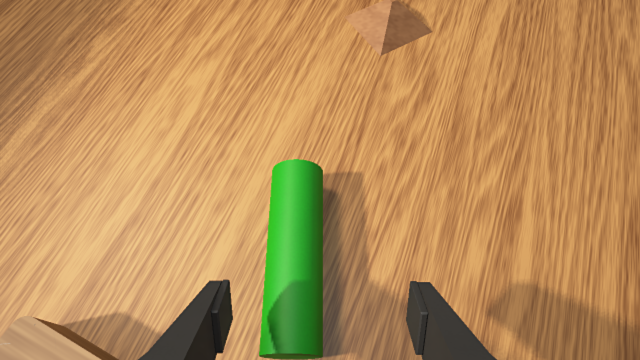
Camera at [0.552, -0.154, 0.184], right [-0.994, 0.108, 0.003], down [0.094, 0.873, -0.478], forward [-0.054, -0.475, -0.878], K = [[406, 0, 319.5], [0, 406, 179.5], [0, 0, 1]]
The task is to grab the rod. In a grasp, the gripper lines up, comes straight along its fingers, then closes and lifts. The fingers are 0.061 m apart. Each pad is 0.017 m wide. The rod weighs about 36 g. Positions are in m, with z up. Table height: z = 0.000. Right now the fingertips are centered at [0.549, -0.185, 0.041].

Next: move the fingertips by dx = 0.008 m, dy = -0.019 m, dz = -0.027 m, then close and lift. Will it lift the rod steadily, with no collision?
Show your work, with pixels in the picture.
Open fingertips: [225, 269] and [368, 270]
Their height above the table: 0.013 m
Way in: clear.
The fingers overlap it by 0.028 m from their tips.
Width at the pads: 0.024 m
Once gripped, the pads press on it head-on.
Weight: about 36 g
Center of mass: [294, 254]
The pads can hold that.
Answer: Yes
